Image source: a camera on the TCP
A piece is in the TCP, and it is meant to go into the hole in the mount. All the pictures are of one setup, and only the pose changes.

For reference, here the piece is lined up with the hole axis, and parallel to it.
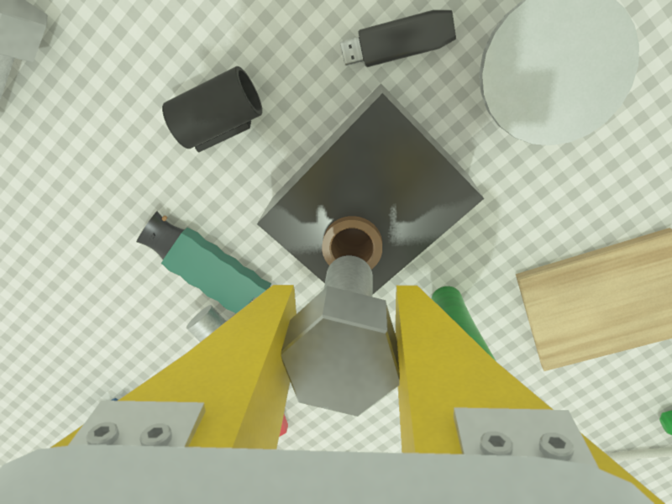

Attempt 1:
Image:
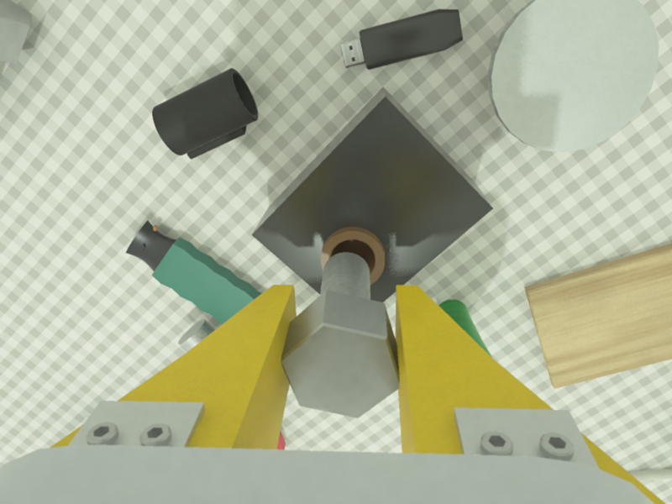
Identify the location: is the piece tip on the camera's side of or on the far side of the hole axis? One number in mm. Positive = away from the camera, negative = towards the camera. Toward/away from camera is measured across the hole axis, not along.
-0.8

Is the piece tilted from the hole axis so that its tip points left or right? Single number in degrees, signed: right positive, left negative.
-2

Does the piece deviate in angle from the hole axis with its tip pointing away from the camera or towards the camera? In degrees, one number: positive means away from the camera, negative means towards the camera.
-4

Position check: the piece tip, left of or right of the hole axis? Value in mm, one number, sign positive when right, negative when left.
-1.6
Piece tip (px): x=346, y=272

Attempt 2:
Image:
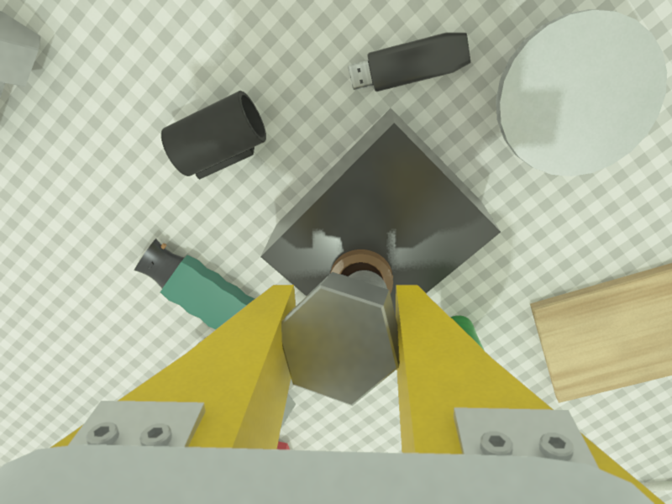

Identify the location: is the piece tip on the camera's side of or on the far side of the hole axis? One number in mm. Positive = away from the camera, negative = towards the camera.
-2.0

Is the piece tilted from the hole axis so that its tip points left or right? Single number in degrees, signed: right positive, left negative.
8

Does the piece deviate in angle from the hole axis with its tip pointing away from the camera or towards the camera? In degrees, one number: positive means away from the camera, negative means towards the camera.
13

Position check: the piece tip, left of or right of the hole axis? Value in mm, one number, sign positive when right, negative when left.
1.3
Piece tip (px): x=364, y=292

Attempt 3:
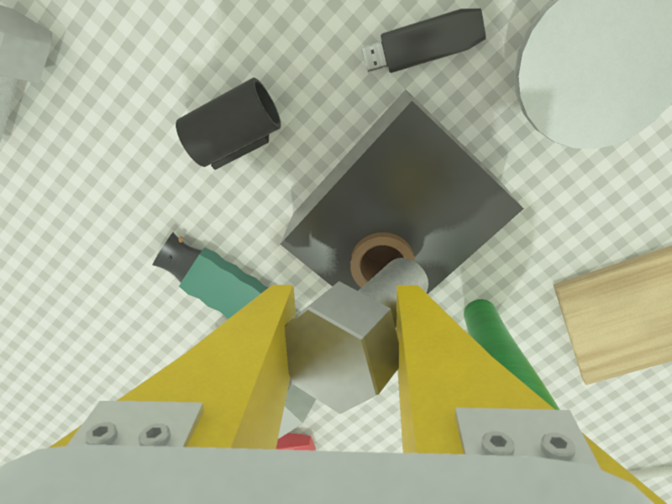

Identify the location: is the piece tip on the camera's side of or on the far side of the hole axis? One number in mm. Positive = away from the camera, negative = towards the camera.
-1.0

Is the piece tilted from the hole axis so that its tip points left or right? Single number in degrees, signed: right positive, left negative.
27

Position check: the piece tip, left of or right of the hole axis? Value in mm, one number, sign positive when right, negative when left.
6.7
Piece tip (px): x=405, y=279

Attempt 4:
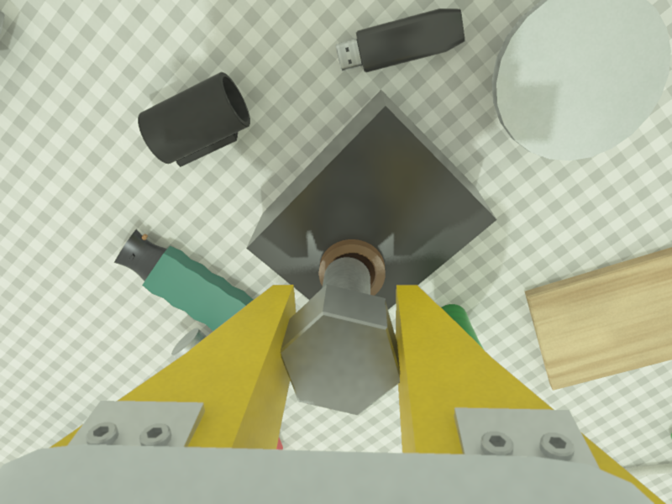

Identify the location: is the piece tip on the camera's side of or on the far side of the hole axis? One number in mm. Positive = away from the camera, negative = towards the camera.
-0.8

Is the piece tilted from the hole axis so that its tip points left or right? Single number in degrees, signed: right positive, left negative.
1

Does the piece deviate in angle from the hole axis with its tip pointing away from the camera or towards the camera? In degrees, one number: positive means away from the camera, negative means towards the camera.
4

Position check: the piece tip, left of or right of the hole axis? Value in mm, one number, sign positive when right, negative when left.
-1.5
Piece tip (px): x=346, y=278

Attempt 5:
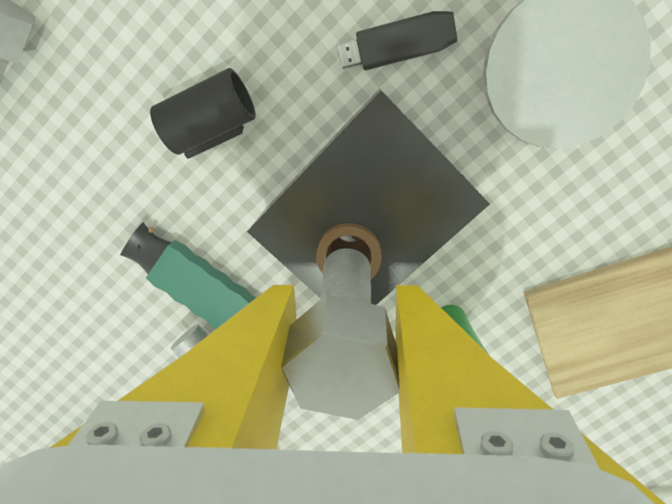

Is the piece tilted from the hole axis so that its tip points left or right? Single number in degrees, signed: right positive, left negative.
-3

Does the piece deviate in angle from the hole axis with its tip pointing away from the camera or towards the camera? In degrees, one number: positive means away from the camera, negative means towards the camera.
-12

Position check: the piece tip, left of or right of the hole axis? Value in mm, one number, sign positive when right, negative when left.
-0.1
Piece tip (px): x=347, y=268

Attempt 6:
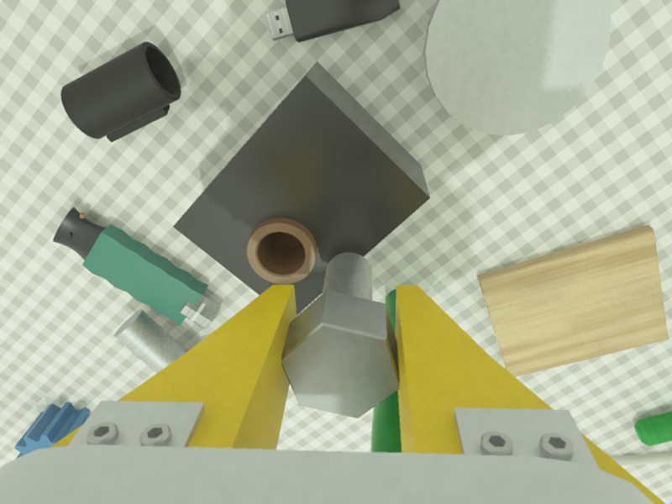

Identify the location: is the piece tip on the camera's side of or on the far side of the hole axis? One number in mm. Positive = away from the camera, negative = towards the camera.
1.3

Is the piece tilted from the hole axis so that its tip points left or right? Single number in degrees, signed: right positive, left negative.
0

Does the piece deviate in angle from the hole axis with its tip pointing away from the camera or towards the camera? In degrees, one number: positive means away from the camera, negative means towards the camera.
0

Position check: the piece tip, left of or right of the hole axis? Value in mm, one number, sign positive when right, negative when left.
21.3
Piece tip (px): x=349, y=272

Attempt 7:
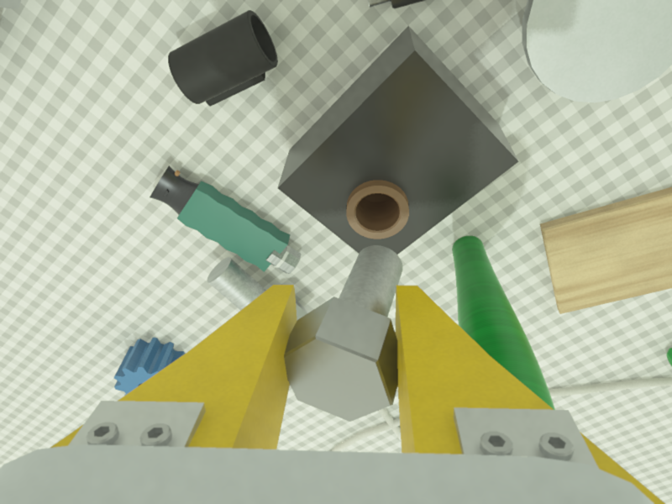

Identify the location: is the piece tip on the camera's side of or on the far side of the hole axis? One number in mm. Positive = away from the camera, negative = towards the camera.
3.2

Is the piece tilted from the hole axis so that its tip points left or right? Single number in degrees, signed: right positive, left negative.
14

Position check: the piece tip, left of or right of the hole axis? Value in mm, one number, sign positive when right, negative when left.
0.3
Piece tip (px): x=379, y=264
